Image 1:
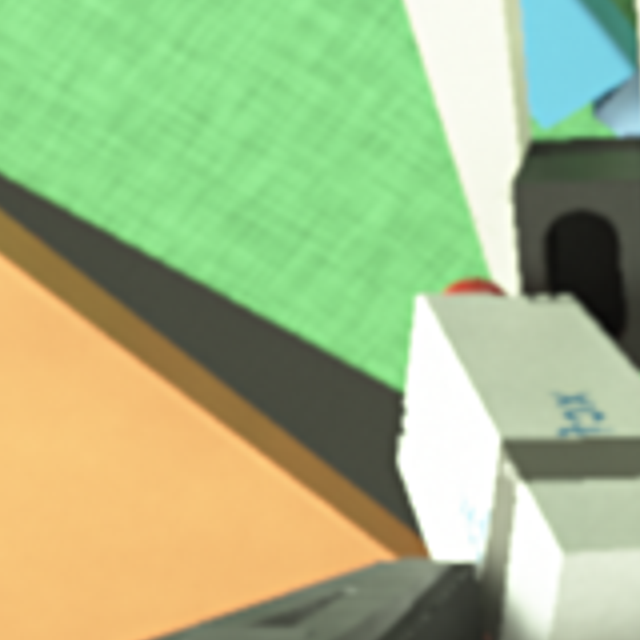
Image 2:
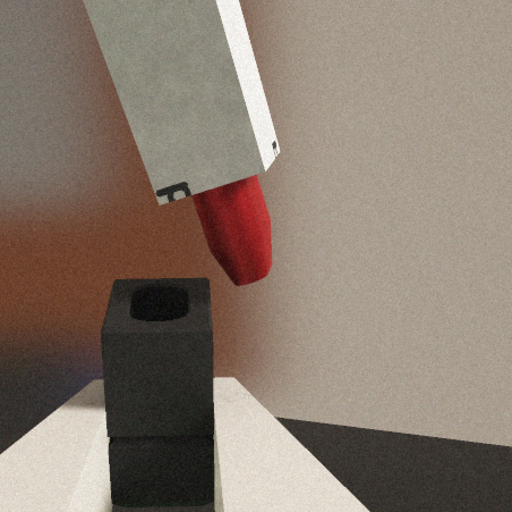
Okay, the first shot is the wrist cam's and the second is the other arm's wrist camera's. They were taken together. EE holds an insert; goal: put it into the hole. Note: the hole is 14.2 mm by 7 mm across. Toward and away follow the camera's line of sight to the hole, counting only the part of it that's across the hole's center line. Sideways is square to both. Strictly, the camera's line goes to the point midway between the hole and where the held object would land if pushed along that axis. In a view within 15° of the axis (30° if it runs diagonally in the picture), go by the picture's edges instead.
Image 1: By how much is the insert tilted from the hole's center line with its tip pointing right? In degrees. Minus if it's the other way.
-18
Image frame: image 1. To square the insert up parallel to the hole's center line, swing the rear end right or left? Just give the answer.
Left
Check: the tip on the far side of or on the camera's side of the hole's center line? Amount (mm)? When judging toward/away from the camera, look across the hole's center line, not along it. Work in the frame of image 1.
Far side, 7.3 mm
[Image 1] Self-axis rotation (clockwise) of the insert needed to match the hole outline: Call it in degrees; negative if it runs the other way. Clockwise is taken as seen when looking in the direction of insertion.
-11
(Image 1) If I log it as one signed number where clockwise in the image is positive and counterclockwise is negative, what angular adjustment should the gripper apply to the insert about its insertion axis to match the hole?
-11°
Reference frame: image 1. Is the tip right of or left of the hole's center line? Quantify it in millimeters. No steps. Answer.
Left, 9.7 mm
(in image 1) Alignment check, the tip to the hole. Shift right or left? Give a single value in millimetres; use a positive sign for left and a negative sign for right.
-9.7
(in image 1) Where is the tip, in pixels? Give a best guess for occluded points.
(457, 329)
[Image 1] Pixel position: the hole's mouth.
(586, 282)
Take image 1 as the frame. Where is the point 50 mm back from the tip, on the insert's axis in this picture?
(603, 579)
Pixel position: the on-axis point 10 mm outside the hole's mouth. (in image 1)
(579, 313)
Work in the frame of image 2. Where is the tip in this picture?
(253, 274)
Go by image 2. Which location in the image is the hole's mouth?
(159, 301)
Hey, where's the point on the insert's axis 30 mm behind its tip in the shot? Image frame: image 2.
(174, 25)
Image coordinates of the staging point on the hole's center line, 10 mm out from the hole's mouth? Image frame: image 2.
(156, 219)
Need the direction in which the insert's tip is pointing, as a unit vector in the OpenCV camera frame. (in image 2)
[0.32, 0.89, 0.33]
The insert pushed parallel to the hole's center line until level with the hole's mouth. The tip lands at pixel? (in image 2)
(253, 291)
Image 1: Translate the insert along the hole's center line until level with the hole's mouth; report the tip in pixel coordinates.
(461, 322)
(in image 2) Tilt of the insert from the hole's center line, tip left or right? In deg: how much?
Right, 18°
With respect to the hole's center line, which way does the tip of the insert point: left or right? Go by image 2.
Right
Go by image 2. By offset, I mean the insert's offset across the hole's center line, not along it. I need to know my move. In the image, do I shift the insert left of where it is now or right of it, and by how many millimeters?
Left of it, 11.7 mm
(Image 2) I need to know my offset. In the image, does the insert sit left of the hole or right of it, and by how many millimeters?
Right of it, 11.7 mm
